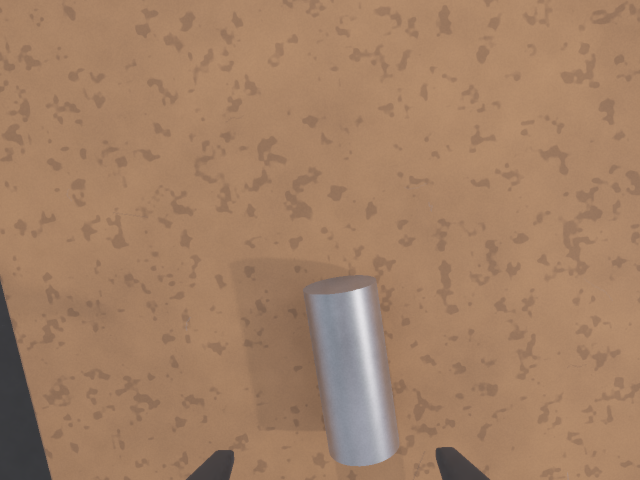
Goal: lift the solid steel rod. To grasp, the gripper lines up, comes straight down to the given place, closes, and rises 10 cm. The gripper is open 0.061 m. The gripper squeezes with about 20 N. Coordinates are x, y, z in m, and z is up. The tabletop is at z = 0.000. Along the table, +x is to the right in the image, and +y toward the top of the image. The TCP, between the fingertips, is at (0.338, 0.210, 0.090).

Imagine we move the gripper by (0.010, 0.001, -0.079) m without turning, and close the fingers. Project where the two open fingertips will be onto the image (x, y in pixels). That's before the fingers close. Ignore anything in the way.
(286, 360) and (422, 358)

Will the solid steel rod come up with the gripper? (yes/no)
yes
